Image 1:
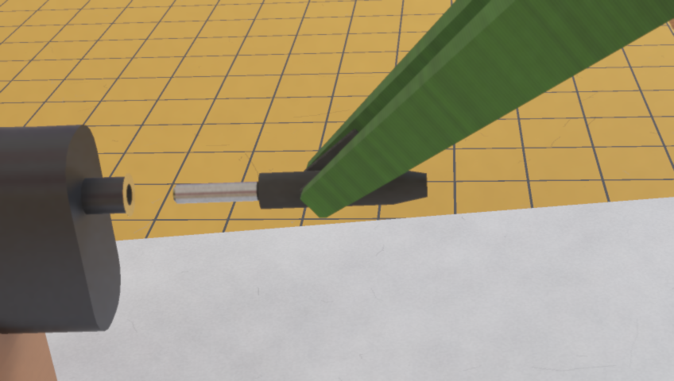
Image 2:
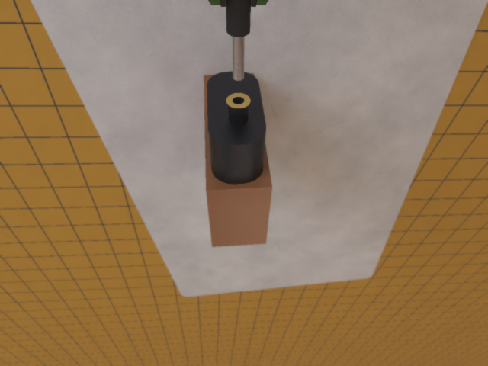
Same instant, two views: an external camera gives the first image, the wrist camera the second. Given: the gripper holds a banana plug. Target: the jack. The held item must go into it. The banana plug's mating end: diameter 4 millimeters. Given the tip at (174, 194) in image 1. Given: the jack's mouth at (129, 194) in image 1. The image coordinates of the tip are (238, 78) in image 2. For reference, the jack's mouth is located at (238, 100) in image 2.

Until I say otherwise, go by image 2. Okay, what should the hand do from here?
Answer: It's lined up and straight, so guide it straight in.
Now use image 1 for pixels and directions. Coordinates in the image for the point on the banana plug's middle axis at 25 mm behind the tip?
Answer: (294, 189)
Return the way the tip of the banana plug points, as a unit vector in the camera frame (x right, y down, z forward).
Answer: [-1.00, 0.04, 0.07]
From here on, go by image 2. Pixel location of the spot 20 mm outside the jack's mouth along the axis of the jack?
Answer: (238, 52)
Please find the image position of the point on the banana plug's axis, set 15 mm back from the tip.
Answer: (238, 39)
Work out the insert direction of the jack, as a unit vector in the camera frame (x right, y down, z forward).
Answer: [0.00, 0.63, 0.78]
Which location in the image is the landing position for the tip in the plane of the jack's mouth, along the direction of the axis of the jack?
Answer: (238, 100)
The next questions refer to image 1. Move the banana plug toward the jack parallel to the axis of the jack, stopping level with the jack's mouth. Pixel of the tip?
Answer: (129, 195)
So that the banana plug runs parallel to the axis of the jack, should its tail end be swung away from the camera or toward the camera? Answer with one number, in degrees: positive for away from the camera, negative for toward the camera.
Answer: 0
